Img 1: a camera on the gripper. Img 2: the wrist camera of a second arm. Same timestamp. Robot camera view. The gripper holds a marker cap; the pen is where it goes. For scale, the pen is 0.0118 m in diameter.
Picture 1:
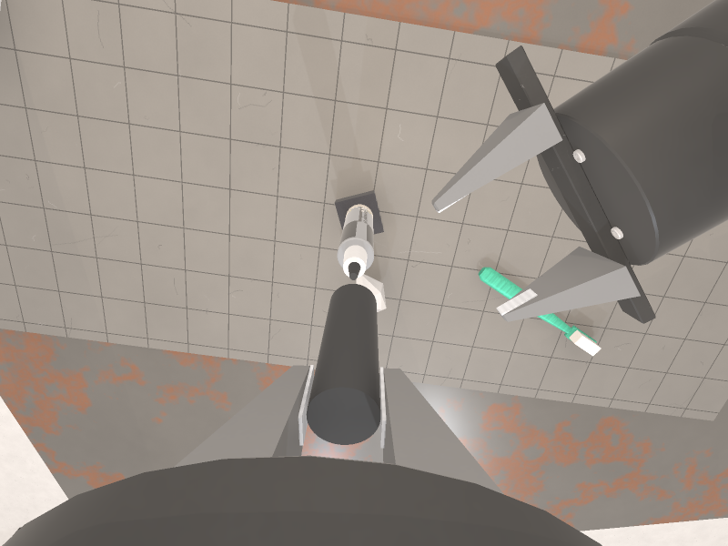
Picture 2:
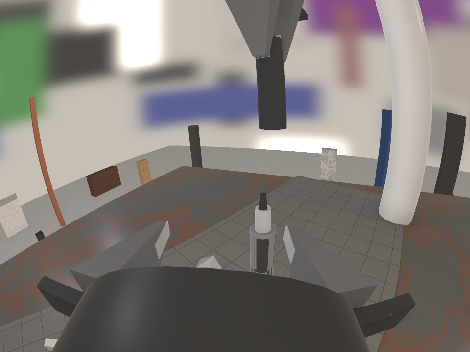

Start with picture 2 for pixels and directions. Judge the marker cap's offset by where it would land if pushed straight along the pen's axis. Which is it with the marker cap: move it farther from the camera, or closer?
Move it farther from the camera, 5.0 mm.
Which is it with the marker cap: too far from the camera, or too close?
Too close to the camera, 5.0 mm.
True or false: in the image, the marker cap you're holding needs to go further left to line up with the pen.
True
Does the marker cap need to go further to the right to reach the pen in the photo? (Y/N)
N
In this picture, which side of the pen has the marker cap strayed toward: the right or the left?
It has strayed toward the right.
